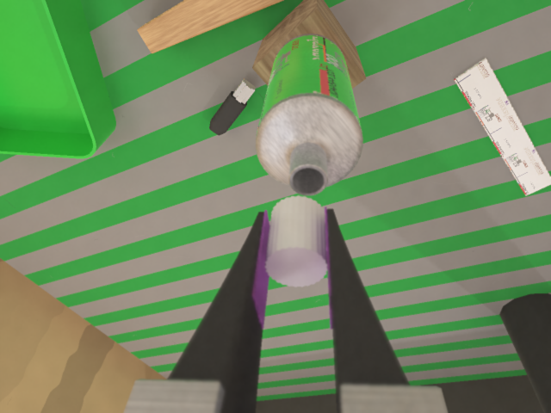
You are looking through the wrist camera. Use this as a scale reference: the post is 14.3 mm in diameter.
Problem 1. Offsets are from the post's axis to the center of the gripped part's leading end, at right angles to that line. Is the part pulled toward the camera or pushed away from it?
pushed
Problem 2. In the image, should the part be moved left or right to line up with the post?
Right
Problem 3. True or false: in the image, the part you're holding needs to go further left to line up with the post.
False
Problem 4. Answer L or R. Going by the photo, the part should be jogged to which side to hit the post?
R
